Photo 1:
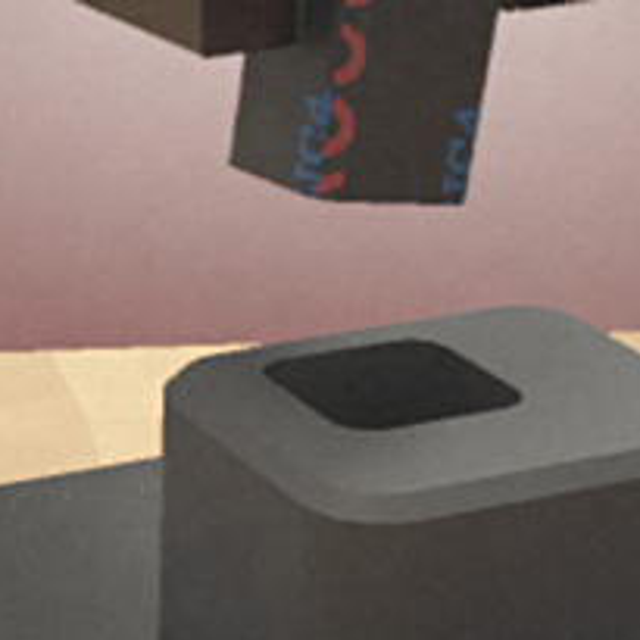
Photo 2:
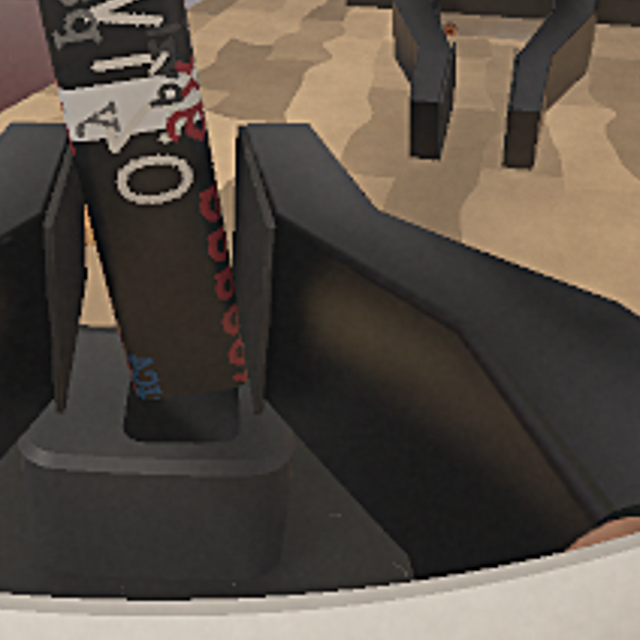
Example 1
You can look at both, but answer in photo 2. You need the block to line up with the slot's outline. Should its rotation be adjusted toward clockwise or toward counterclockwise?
It should be adjusted toward clockwise.

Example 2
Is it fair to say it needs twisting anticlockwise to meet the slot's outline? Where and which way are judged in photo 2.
No

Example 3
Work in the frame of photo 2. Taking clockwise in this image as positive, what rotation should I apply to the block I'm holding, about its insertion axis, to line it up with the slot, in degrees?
+3°

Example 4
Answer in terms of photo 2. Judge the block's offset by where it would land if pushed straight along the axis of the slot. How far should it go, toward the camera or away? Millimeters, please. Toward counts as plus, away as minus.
-6.6 mm

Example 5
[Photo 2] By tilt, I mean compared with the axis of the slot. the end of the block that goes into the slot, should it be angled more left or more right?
left

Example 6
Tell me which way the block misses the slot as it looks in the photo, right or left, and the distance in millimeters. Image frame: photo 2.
Right, 1.1 millimeters

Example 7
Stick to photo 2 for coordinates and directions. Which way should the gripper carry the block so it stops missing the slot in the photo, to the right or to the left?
It should carry it to the left.

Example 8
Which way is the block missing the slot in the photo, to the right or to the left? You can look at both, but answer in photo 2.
It's missing it to the right.

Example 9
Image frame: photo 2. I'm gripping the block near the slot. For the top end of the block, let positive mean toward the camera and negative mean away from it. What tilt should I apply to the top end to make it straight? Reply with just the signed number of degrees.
-3

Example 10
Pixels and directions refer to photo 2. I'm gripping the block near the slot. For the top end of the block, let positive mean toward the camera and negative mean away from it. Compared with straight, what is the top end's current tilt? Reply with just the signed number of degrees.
3

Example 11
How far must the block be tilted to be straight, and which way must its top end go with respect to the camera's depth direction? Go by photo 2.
3 degrees, top end away from the camera
